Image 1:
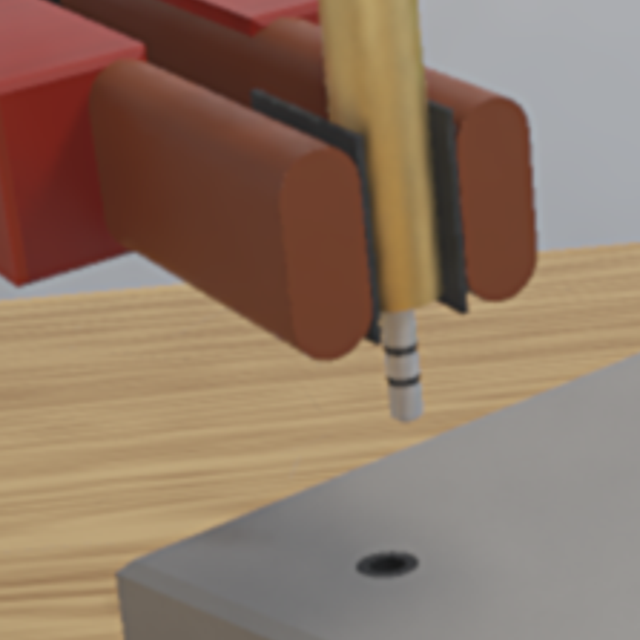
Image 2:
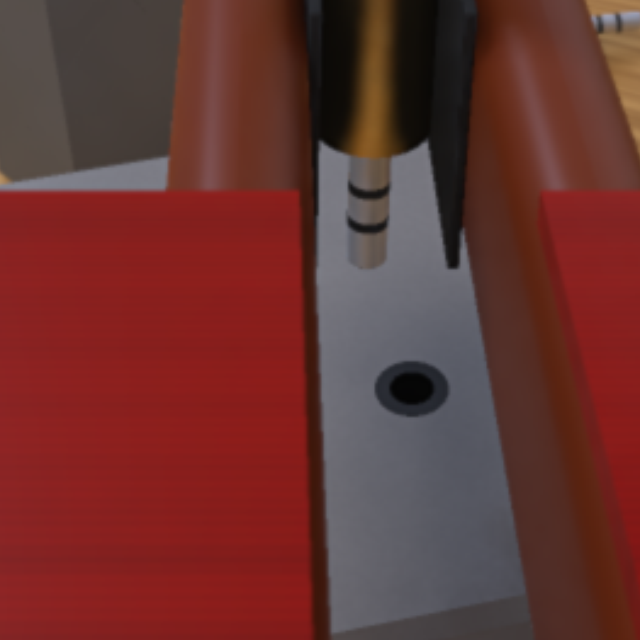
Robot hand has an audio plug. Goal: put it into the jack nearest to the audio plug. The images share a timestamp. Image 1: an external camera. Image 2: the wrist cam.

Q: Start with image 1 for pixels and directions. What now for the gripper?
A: Swing the audio plug's top 6.0° farther from the camera, pivoting on its bottom. Move the audio plug 3.3 mm left and 1.6 mm closer to the camera. Then push it straight in.
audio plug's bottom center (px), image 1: x=407, y=416
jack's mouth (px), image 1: x=387, y=564
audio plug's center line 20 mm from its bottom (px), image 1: x=390, y=238
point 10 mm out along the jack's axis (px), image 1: x=380, y=476
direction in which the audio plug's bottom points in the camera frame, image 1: [0.08, 0.91, 0.40]
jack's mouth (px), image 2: x=411, y=388
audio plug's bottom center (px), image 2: x=366, y=261
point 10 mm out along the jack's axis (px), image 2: x=410, y=309
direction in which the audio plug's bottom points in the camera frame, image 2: [0.00, 0.87, 0.50]
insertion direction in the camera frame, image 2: [0.07, 0.82, 0.56]
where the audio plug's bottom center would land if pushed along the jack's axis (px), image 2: x=371, y=388
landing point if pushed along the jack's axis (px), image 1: x=418, y=556
